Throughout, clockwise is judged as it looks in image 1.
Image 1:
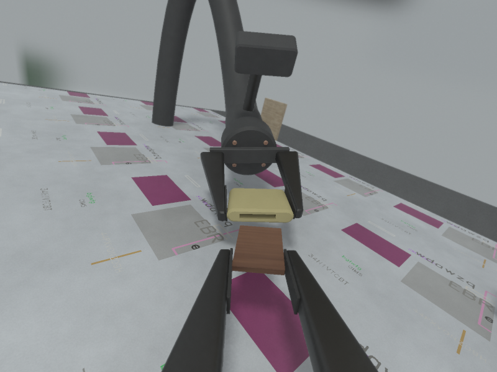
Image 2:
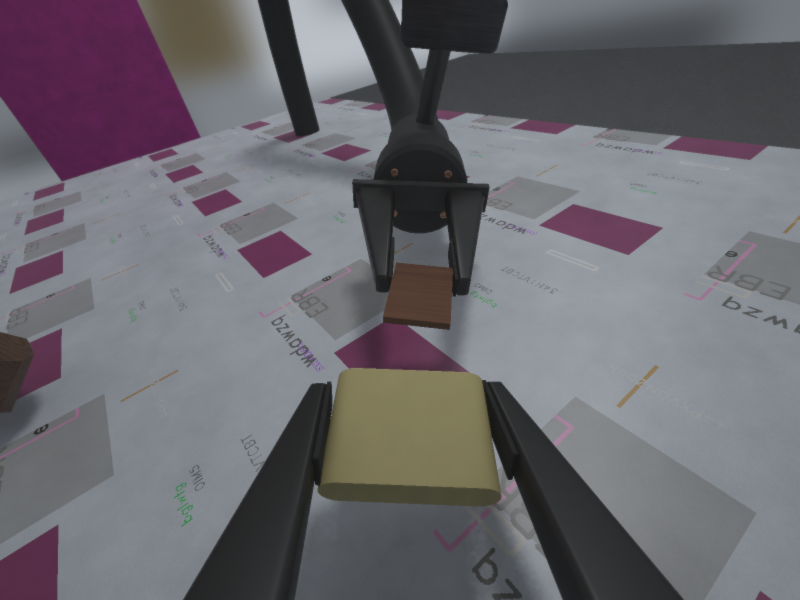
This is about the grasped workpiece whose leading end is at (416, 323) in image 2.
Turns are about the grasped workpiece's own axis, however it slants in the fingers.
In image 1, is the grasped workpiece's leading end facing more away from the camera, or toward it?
away

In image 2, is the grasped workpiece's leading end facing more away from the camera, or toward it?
toward
